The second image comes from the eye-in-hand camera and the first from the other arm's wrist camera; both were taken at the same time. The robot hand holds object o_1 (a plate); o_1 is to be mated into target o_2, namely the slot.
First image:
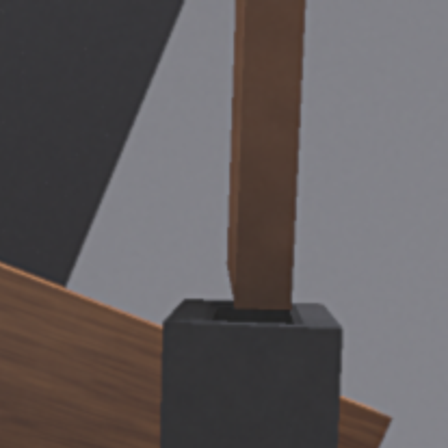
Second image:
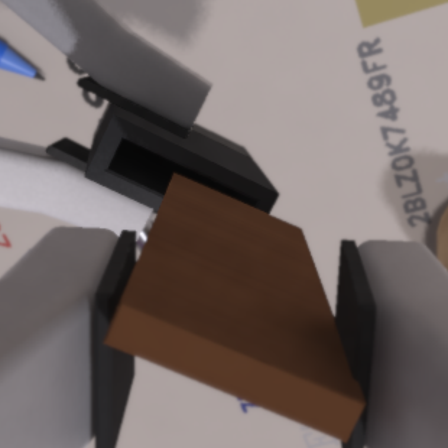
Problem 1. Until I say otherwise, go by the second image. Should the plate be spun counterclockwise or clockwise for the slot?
Clockwise

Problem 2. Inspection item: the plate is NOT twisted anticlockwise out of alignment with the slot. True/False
False

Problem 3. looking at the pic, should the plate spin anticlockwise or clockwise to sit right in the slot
clockwise

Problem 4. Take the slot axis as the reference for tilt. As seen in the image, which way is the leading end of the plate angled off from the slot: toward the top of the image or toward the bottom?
bottom

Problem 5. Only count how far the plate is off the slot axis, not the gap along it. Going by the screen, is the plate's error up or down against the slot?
The error is down on the screen.

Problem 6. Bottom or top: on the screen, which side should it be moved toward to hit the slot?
top

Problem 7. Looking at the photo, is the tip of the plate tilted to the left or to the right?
To the right.

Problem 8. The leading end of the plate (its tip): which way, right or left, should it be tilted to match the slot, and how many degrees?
Left, 6°

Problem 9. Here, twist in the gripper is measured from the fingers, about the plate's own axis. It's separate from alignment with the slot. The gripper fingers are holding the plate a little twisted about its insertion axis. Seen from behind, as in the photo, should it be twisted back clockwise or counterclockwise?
Counterclockwise

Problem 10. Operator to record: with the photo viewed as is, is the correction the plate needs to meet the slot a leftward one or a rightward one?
Leftward

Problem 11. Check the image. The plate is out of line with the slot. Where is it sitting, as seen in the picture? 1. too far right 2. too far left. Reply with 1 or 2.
1
